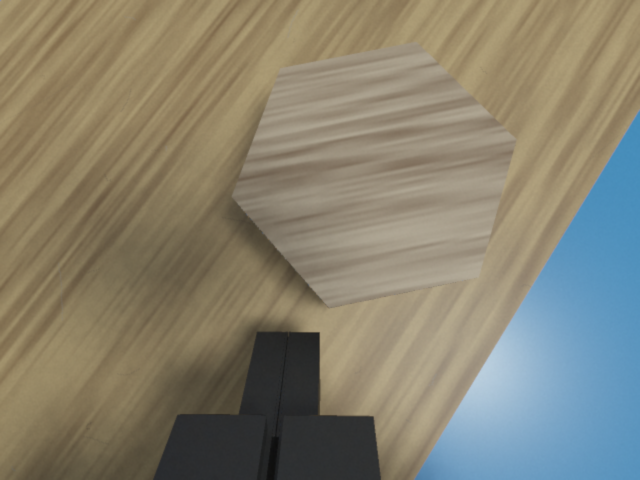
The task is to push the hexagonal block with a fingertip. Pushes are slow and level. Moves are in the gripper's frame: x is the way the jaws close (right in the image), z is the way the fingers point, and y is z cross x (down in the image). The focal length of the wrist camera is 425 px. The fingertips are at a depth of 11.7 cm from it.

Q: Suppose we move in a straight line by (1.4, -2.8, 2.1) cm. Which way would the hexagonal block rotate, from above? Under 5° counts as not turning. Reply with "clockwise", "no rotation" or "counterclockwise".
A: no rotation

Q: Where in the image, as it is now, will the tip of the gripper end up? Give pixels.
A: (341, 238)
